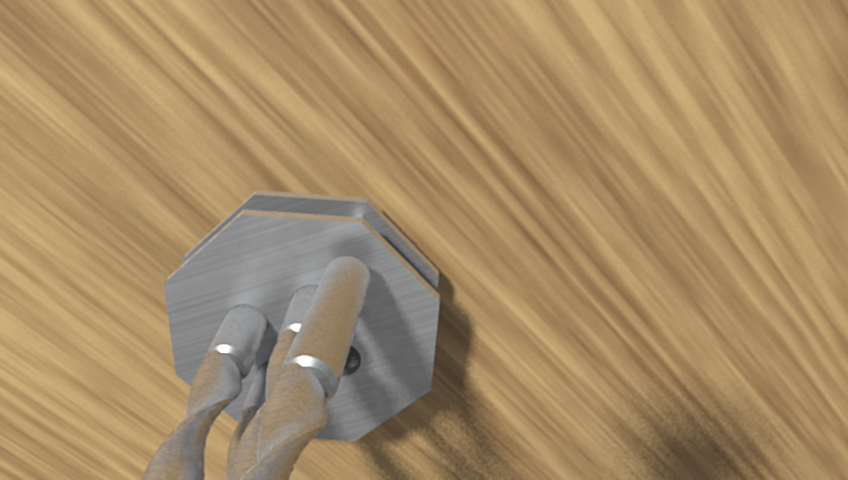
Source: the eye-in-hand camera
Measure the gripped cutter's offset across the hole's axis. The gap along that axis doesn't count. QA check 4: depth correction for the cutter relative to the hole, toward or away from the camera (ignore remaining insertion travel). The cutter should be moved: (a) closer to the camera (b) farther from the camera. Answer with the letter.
b
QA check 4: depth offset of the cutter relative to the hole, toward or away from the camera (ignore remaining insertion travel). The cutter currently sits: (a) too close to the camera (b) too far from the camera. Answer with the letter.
a
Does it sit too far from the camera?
No.
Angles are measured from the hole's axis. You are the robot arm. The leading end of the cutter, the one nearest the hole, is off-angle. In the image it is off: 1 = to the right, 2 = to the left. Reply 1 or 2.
1
